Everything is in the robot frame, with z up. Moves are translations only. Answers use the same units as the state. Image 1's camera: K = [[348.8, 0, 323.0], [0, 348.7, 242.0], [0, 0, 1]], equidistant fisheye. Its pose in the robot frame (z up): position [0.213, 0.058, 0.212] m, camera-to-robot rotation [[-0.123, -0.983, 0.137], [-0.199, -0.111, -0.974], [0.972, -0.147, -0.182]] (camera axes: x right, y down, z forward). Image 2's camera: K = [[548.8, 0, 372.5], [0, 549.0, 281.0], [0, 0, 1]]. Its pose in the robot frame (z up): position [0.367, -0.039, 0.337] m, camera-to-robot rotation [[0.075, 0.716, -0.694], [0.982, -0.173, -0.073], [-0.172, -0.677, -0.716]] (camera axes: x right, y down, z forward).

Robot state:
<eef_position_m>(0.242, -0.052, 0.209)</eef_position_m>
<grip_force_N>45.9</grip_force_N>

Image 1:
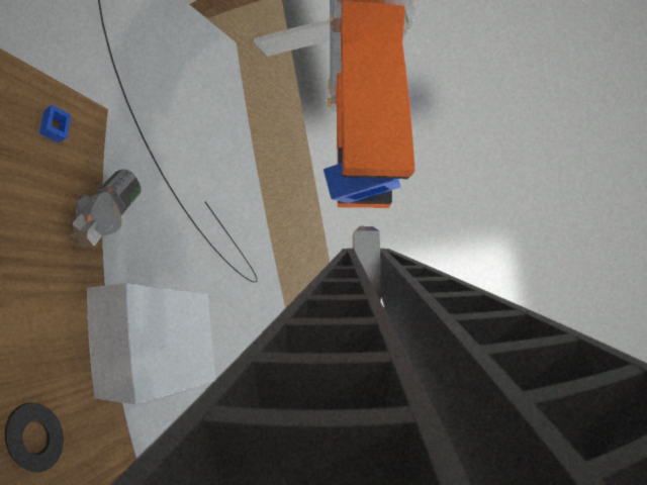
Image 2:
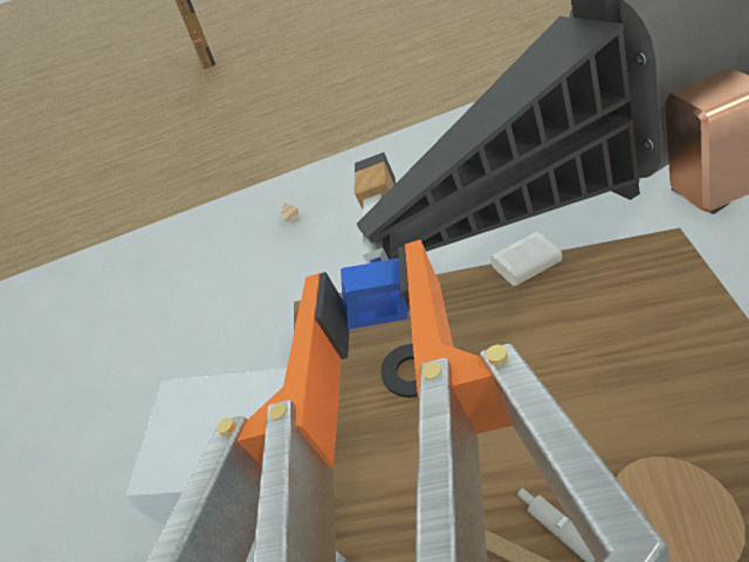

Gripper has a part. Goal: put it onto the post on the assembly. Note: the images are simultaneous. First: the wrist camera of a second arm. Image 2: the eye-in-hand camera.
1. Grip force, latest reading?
45.9 N
